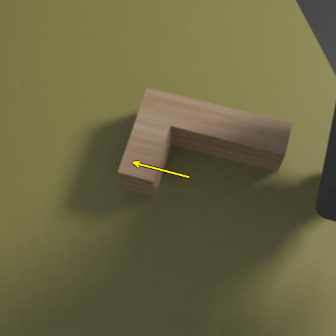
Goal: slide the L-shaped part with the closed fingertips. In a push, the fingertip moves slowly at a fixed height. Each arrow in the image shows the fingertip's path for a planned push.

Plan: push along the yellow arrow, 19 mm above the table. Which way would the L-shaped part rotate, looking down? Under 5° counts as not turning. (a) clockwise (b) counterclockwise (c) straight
a
